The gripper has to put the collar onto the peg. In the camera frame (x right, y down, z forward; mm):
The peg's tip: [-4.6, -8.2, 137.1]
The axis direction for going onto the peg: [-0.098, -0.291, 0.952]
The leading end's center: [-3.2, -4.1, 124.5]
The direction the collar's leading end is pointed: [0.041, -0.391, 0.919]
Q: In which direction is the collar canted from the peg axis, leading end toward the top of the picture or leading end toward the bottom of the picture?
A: Up
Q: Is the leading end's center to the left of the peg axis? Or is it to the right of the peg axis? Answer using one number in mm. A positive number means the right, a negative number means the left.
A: 0.1
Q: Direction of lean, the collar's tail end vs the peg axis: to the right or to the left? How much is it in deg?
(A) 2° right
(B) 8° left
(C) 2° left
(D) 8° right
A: B
